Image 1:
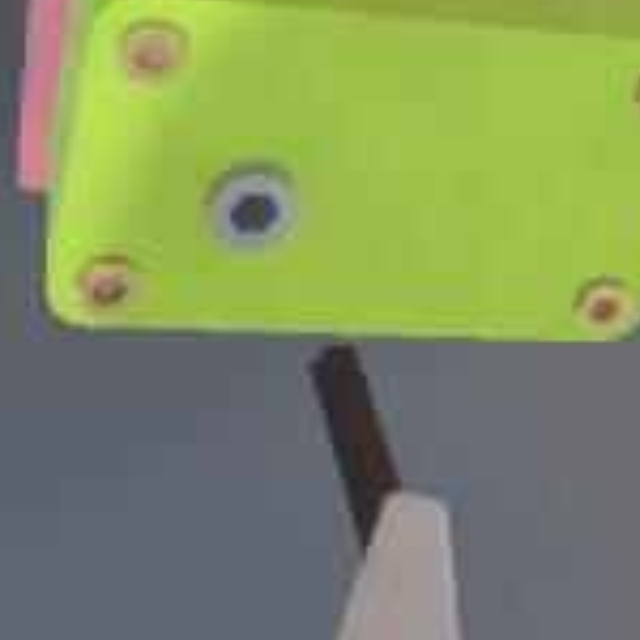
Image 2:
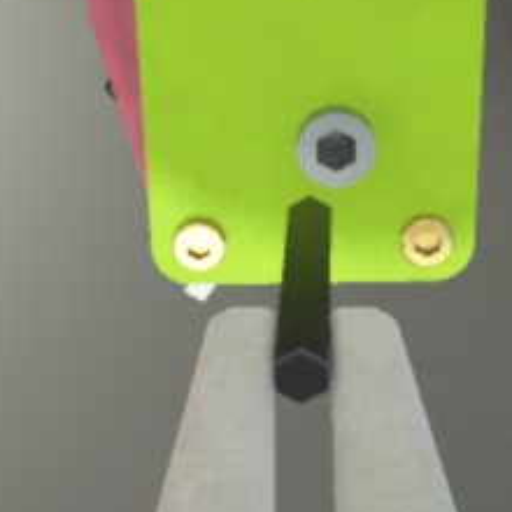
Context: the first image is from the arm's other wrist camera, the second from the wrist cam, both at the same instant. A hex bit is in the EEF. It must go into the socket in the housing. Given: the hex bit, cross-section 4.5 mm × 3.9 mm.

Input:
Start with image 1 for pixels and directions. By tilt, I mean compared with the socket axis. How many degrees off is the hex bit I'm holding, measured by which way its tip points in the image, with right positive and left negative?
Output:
-4°

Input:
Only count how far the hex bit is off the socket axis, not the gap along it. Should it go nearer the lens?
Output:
No

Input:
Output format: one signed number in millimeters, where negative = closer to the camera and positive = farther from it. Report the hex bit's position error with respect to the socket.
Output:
-2

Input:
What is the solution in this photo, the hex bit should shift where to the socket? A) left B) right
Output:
A

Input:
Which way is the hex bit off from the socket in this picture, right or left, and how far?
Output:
Right, 5 mm
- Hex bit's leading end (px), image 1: [335, 363]
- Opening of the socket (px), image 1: [254, 213]
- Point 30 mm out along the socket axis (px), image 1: [288, 433]
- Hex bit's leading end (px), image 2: [310, 217]
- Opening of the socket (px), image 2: [336, 150]
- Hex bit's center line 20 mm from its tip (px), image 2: [304, 310]
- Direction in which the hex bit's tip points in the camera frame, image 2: [0.04, -0.39, 0.92]
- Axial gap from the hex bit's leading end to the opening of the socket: 25 mm
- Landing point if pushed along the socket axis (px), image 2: [305, 118]
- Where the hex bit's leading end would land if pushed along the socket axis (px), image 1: [300, 187]

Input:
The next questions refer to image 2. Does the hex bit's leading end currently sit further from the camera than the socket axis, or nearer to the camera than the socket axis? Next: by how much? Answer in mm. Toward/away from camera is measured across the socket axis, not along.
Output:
4 mm nearer

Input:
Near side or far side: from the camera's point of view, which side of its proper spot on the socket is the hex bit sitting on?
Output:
Near side
